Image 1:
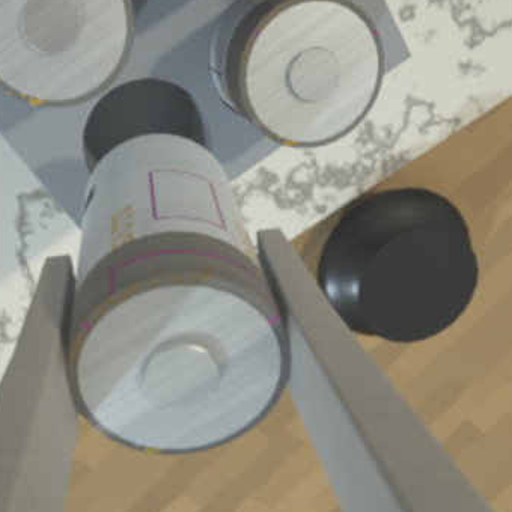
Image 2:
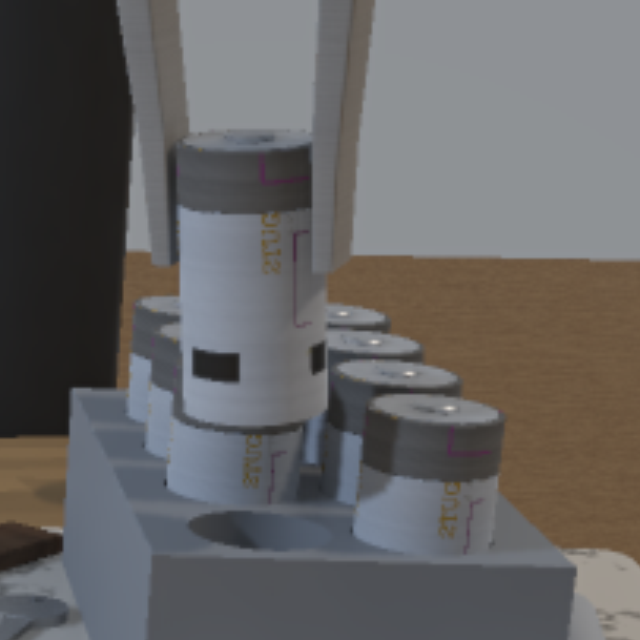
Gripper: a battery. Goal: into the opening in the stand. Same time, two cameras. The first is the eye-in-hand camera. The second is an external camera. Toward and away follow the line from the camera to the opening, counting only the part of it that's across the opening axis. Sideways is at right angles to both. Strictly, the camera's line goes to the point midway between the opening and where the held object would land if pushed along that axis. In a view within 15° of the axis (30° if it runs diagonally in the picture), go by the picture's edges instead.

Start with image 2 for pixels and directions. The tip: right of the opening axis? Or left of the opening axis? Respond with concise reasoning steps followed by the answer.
Tip at (255, 408), opening at (260, 530)
Gap along the axis ≈ 30.1 mm
Pushed straight in, it lands at (245, 535)
Its miss has a component of 14.4 px left
Scale that way ≈ 4.26 px/mm
Offset = 14.4 / 4.26 = 3.4 mm
Answer: left
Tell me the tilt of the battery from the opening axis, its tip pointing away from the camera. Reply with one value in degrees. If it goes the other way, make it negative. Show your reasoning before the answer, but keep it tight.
If it were straight, the battery would be seen about 78° from end-on
It's seen about 75° from end-on
Its rear end leans 78 - 75 = 3° closer to the camera, so its tip points farther from the camera
Answer: 3
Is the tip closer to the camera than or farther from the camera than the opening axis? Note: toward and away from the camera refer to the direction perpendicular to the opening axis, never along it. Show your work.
Image 2: tip at (255, 408), opening at (260, 530)
Image 1: tip at (158, 203), opening at (148, 144)
Let g be the gap along the axis, d the offset away from image 2's camera, and s the offset to the right in image 2
s ≈ -3.4 mm
In image 2 it looks 27.7 mm out along the axis: 0.97 g + 0.26 d = 27.7
In image 1 it looks 12.9 mm out along the axis: 0.27 g - 0.96 d + 0.01 s = 12.9
Solving: g = 29.9 mm, d = -5.1 mm
Answer: closer
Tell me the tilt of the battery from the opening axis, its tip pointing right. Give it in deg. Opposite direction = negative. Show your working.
Tip at (255, 408)
50 mm back along its center line: (251, 189)
If it were straight, that would be at (274, 188)
The difference has a component of 22.9 px left
At about 4.5 px/mm, that's 22.9 / 4.5 = 5.1 mm
Its rear end leans asin(5.1 / 50) = 6° that way, so its tip points right
Answer: 6
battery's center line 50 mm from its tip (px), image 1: (175, 330)
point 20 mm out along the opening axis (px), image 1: (158, 165)
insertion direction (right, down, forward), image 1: [-0.18, -0.40, 0.90]
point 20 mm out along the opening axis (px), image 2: (267, 447)
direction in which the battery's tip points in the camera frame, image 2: [0.02, 0.93, 0.37]
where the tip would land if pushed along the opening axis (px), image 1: (144, 167)
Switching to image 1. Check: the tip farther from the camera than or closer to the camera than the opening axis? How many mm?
farther, 5.2 mm
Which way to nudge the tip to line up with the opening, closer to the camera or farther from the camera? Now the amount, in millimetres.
closer, 5.2 mm
